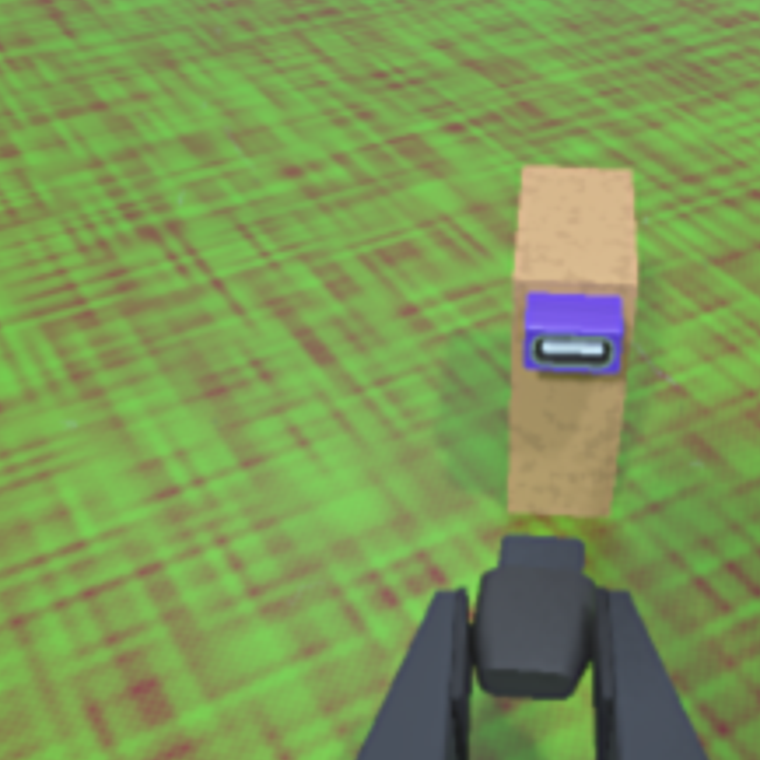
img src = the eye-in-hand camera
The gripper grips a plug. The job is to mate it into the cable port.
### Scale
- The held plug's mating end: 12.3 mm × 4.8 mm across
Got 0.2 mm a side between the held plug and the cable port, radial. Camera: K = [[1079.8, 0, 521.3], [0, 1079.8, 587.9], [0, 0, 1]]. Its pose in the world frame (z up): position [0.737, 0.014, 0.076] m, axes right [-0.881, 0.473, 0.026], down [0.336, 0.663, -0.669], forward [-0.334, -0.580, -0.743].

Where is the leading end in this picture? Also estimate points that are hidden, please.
x=543, y=546
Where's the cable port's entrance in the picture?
x=572, y=351
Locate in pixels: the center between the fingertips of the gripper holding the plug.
x=532, y=627
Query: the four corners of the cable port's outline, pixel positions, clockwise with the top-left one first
x=535, y=337, x=611, y=340, x=608, y=366, x=534, y=362
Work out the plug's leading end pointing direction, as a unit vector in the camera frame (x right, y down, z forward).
[0.10, -0.72, 0.68]
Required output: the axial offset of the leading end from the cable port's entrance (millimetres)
40.8 mm
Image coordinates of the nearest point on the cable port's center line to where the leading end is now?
x=569, y=521
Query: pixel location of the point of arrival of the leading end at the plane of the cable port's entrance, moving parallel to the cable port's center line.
x=550, y=376
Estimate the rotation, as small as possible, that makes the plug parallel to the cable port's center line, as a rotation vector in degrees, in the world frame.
[-1, 1, 3]
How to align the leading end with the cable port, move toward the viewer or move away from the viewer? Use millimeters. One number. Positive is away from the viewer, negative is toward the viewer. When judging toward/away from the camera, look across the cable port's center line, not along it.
-5.3
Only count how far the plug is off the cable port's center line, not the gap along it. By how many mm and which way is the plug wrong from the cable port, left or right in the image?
3.6 mm left
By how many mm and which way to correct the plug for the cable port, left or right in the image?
3.6 mm right
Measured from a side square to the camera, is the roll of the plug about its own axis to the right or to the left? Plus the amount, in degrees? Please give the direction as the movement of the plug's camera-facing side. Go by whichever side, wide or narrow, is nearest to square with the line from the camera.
Left, 5°
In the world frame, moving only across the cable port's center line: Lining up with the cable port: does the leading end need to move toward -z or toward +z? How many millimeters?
+z, 5.4 mm
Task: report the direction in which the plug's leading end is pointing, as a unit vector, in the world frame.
[-0.56, -0.83, -0.02]
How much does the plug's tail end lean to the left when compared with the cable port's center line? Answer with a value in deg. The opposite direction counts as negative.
3
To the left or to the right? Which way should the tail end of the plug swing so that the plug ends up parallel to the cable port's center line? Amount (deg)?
Right, 3°
